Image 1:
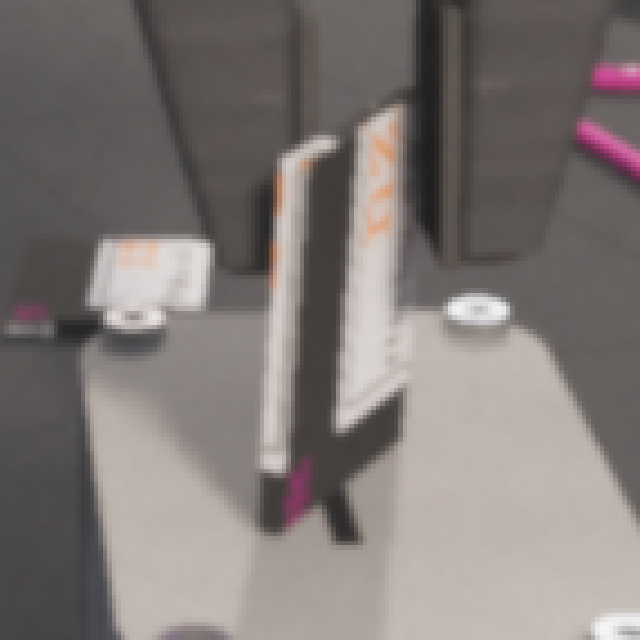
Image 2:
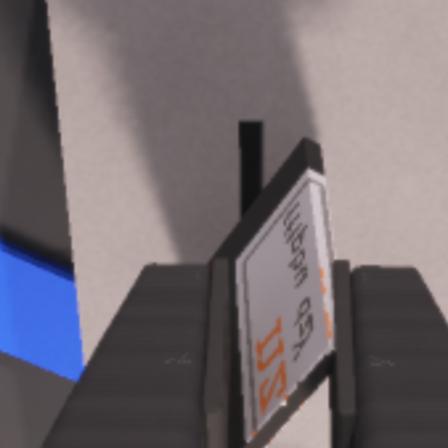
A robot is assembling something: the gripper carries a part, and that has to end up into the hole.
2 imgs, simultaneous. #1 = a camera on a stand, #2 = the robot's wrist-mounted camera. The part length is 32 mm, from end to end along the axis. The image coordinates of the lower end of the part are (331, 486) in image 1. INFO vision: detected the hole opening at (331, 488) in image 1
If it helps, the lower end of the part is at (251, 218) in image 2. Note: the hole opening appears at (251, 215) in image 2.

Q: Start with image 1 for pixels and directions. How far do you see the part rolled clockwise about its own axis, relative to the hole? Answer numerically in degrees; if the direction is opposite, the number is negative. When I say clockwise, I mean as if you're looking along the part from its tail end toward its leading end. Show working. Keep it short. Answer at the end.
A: Across its leading end, its midline runs from (319, 483) to (342, 489)
Matched to the hole, that would run from (318, 486) to (343, 486)
So it's rolled about 32° clockwise
Answer: 32
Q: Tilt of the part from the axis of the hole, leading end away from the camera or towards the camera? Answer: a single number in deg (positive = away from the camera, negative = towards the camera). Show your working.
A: If it were straight, the part would be seen about 68° from end-on
It's seen about 66° from end-on
Its tail end leans 68 - 66 = 2° towards the camera, so its leading end points away from the camera
Answer: 2
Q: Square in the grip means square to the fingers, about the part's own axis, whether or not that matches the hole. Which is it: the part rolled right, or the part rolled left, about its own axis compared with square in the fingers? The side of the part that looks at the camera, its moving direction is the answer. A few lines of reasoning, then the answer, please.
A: Across its leading end, its midline runs from (319, 483) to (342, 489)
Square in the fingers, that would run from (318, 486) to (343, 486)
So it's rolled about 32° left
Answer: Left
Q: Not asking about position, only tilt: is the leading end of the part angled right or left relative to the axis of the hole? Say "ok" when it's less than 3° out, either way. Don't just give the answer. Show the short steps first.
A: Leading end at (331, 486)
30 mm back along its center line: (357, 145)
If it were straight, that would be at (343, 142)
The difference has a component of 14.5 px right
At about 12.53 px/mm, that's 14.5 / 12.53 = 1.2 mm
Its tail end leans asin(1.2 / 30) = 2° that way, so its leading end points left
Answer: ok
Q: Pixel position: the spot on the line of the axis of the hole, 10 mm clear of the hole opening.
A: (334, 376)
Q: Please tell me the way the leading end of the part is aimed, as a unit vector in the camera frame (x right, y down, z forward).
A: [0.01, 0.91, 0.42]
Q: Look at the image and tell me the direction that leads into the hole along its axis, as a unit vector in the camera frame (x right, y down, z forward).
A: [0.04, 0.92, 0.40]
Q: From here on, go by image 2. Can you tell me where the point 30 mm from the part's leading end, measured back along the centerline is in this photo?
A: (266, 417)
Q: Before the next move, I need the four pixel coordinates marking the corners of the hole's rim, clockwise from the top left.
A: (238, 120), (263, 120), (262, 302), (240, 302)
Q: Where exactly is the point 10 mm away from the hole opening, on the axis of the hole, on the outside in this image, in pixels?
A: (252, 274)
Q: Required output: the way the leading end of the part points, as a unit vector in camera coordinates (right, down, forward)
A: [-0.06, -0.68, 0.73]
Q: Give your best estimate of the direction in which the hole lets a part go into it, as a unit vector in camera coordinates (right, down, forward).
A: [-0.03, -0.67, 0.75]
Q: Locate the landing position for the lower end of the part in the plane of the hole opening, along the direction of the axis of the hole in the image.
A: (251, 217)
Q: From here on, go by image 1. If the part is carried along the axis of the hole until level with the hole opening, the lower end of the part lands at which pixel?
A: (331, 488)
